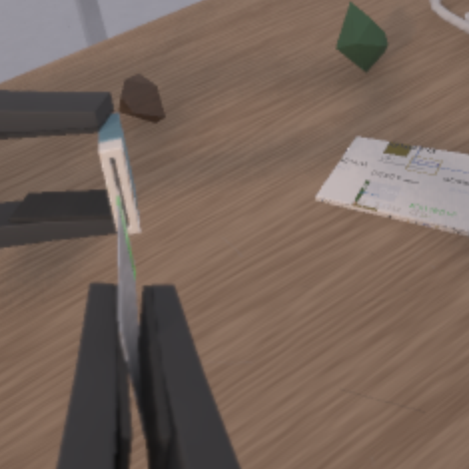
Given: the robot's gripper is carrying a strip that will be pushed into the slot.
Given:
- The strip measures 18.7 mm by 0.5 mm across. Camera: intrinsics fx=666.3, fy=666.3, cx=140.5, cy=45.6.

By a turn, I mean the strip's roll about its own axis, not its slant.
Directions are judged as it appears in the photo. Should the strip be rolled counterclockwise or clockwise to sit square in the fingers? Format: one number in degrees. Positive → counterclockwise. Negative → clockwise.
-15.4
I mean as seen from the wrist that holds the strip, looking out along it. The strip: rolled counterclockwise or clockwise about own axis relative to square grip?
counterclockwise
